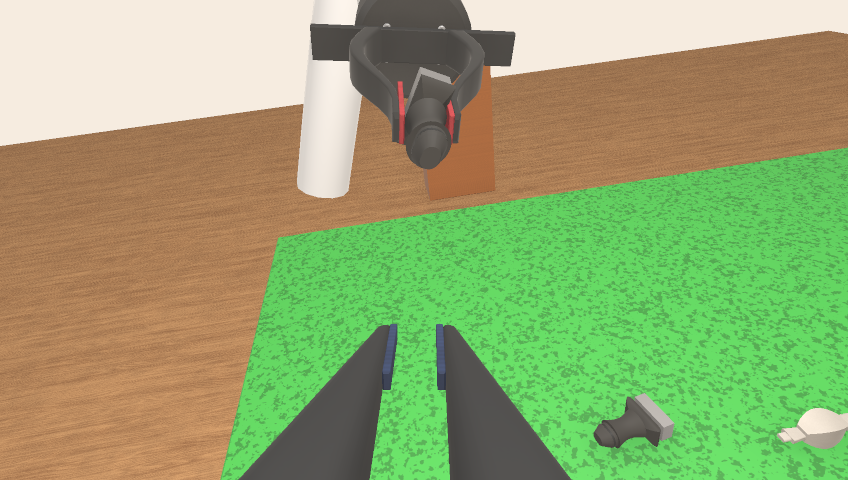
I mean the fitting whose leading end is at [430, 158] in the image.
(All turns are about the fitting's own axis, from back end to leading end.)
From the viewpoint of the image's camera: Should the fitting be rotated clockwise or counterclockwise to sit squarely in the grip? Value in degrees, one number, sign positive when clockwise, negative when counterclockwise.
-17
